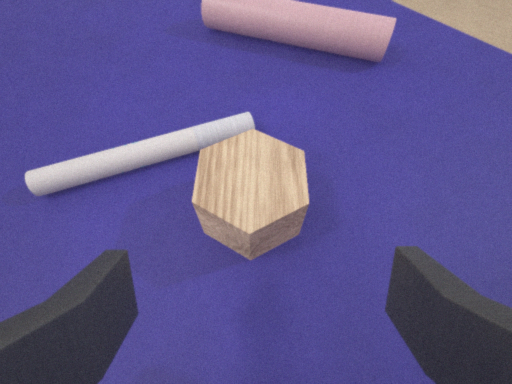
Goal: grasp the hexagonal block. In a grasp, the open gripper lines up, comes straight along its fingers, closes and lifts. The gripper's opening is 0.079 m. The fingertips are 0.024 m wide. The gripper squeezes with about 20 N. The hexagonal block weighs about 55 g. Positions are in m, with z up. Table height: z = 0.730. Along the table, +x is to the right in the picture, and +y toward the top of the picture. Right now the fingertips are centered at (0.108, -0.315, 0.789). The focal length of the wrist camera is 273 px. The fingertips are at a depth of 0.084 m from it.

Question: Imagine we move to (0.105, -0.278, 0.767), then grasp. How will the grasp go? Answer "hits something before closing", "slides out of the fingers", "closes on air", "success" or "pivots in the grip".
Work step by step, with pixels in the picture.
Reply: Open fingertips: (166, 209) and (342, 207)
Their height above the table: 0.037 m
Way in: clear.
The fingers overlap it by 0.008 m from their tips.
They meet a corner or a slope.
That's too steep for friction to hold.
Answer: slides out of the fingers
